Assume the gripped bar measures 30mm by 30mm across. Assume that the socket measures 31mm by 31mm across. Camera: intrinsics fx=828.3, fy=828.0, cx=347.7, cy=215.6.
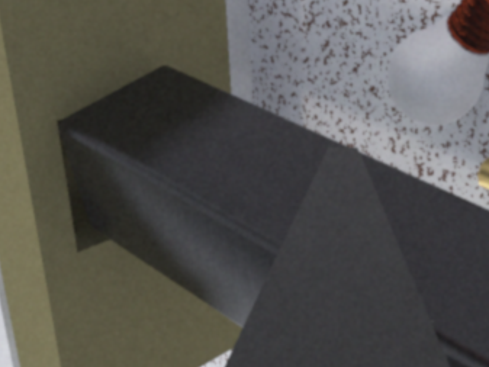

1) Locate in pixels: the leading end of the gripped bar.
(131, 148)
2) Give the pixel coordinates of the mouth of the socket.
(127, 169)
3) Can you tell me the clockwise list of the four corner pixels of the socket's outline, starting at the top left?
(56, 120), (175, 88), (186, 209), (77, 252)
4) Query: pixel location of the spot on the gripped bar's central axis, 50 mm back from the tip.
(291, 236)
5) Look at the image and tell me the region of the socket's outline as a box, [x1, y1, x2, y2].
[56, 88, 186, 252]
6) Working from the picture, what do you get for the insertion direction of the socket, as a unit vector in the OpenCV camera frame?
[-0.75, -0.28, 0.60]
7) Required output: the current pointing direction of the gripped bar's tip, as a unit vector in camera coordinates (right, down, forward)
[-0.75, -0.38, 0.53]
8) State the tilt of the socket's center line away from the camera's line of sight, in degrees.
38.4 degrees
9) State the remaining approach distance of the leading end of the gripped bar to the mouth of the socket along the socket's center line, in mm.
2.3 mm
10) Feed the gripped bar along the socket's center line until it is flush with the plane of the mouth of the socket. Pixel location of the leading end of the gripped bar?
(125, 145)
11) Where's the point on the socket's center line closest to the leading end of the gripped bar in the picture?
(133, 171)
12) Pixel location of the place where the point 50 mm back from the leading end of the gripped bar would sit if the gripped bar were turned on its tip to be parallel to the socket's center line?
(290, 208)
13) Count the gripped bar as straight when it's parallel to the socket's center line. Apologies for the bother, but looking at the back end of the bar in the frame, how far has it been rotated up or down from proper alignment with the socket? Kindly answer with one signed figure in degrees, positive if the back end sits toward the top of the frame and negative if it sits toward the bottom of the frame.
-5.6°
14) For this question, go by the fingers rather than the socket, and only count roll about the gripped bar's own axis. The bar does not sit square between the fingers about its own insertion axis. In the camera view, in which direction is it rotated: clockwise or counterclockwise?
Counterclockwise
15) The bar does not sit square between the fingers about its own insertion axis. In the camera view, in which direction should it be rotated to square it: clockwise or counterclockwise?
Clockwise
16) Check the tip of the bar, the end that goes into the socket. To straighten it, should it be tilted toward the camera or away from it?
Away from it
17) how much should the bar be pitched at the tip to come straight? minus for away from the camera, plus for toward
-4.5°
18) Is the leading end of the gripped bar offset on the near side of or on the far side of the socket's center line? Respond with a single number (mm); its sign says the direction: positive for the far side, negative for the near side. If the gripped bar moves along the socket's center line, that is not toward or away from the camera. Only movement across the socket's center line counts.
-2.9
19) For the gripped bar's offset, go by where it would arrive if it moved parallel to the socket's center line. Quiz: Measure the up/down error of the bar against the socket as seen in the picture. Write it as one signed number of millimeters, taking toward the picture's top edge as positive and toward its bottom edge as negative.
+4.8 mm
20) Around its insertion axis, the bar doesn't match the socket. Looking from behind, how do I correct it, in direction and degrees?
Clockwise by 13.7°
